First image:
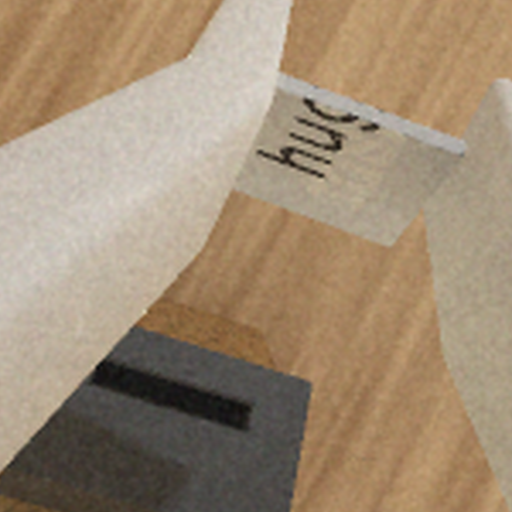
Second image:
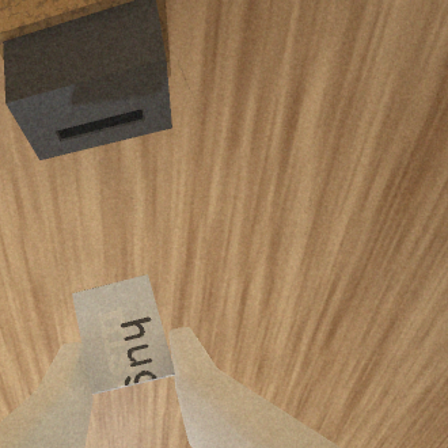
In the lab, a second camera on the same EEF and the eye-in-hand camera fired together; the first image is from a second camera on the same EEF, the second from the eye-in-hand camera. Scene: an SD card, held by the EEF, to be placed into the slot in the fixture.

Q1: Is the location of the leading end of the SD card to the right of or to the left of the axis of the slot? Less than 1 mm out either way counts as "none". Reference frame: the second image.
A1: Left
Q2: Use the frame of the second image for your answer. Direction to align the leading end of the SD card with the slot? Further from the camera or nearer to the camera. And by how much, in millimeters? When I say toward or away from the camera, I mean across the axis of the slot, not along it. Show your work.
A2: The second image: leading end at [110, 284], slot at [100, 126]
The first image: leading end at [308, 210], slot at [172, 393]
Let g be the gap along the axis, d the offset away from the second image's camera, and s the offset to the right in the second image
s ≈ -2.5 mm
In the second image it looks 44.4 mm out along the axis: 0.76 g + 0.65 d + 0.01 s = 44.4
In the first image it looks 29.1 mm out along the axis: 0.32 g + 0.9 d - 0.3 s = 29.1
Solving: g = 45.3 mm, d = 15.4 mm
So: Nearer, 15.4 mm
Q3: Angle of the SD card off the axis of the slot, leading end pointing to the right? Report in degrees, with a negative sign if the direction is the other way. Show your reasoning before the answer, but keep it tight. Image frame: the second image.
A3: Leading end at [110, 284]
30 mm back along its center line: [131, 377]
If it were straight, that would be at [120, 381]
The difference has a component of 11.7 px to the right
At about 3.5 px/mm, that's 11.7 / 3.5 = 3.3 mm
Its back end leans asin(3.3 / 30) = 6° that way, so its leading end points to the left
So: -6
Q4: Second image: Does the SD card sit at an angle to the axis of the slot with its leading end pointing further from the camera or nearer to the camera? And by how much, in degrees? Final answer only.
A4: Further, 6 degrees
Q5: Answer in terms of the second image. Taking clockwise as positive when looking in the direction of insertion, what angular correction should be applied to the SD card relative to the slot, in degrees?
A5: -5°
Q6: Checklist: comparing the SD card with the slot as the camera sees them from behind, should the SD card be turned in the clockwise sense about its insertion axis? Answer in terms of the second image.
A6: No
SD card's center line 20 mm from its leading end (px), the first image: [339, 153]
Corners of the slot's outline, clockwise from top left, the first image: [99, 357], [250, 404], [245, 429], [91, 382]
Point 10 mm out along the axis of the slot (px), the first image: [186, 377]
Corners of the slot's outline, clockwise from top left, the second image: [57, 131], [142, 110], [143, 119], [61, 140]
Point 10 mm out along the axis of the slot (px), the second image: [103, 154]
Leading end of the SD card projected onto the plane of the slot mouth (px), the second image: [96, 160]
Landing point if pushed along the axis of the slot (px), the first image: [222, 313]
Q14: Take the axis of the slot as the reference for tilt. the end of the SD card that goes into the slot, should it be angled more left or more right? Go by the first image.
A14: left
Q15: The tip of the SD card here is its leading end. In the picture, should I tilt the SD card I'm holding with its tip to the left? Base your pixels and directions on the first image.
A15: Yes
